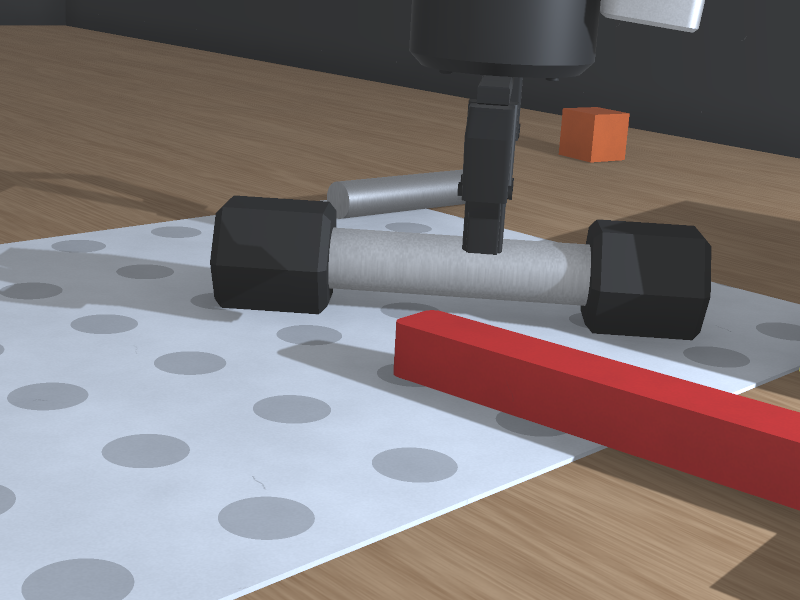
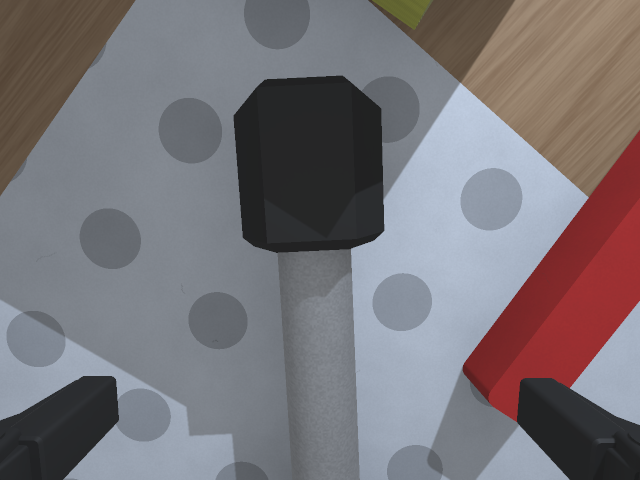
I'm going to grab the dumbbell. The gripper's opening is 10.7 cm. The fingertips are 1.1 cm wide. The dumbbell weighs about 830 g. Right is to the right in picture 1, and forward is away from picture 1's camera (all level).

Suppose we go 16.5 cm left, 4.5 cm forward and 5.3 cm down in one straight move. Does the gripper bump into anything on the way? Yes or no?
Yes
